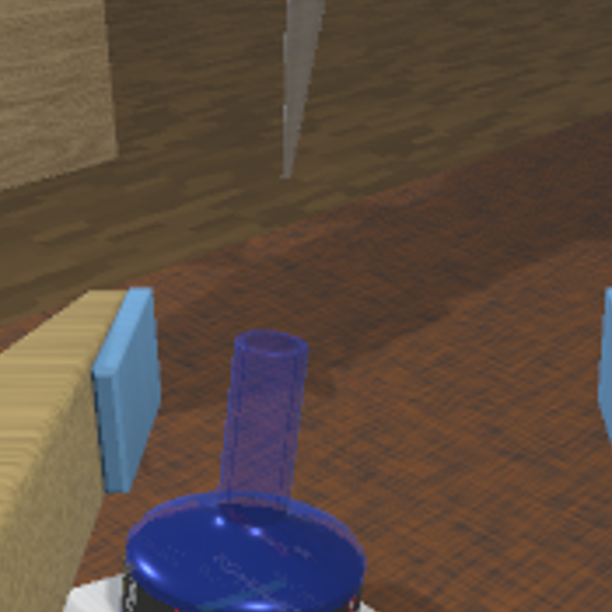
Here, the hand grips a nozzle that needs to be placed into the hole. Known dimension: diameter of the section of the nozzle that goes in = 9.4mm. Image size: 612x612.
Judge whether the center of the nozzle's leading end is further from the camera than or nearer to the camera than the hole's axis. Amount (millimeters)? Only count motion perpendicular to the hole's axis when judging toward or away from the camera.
Unclear from this view: probably between 8.0 mm nearer and 3.0 mm further. A closer look or another angle would help.
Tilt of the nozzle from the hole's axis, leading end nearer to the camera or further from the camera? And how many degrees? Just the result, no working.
0°
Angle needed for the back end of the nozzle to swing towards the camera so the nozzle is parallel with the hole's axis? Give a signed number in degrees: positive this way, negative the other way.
0
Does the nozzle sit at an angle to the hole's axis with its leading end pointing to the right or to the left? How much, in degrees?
0°
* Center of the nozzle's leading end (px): [286, 177]
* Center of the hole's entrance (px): [272, 342]
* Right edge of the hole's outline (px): [298, 345]
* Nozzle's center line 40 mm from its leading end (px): [304, 9]
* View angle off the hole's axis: 71°
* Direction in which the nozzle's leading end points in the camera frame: [-0.13, 0.95, 0.28]
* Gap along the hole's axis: 42.1 mm
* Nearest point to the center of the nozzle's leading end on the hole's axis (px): [292, 178]
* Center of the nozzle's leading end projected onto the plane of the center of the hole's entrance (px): [266, 341]
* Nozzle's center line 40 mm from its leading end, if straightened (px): [306, 9]
